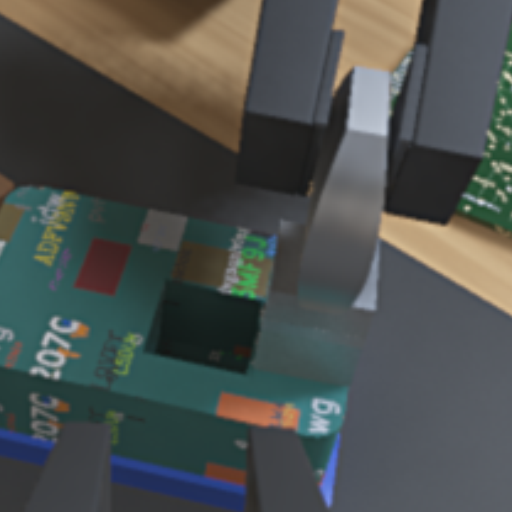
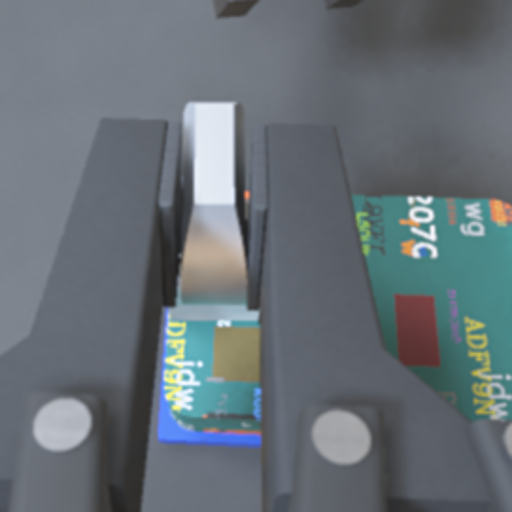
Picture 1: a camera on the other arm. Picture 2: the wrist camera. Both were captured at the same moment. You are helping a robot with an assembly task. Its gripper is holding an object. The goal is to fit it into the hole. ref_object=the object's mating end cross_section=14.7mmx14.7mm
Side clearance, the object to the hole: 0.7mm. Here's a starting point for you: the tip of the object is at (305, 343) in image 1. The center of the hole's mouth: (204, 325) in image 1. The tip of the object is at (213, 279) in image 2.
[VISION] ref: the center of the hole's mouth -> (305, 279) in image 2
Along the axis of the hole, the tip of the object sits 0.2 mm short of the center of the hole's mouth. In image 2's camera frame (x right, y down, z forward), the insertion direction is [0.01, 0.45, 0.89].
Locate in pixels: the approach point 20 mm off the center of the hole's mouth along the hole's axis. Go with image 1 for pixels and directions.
(218, 232)
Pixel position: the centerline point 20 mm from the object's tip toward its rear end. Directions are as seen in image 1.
(329, 251)
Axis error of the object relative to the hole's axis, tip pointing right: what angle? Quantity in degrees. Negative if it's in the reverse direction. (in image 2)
0
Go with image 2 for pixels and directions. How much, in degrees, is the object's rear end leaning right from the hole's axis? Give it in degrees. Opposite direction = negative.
0
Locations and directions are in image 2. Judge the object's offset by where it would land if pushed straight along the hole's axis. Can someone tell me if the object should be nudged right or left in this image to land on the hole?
It should be nudged right.
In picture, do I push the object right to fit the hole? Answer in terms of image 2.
Yes
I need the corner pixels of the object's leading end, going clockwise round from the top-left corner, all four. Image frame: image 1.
(266, 302), (352, 319), (347, 387), (254, 369)
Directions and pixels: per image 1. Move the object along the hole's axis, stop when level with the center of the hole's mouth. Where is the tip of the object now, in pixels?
(305, 344)
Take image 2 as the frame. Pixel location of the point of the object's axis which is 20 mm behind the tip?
(213, 235)
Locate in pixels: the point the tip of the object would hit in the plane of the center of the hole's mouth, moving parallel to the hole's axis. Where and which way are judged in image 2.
(213, 279)
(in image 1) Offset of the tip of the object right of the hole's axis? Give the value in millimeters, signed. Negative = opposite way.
15.8
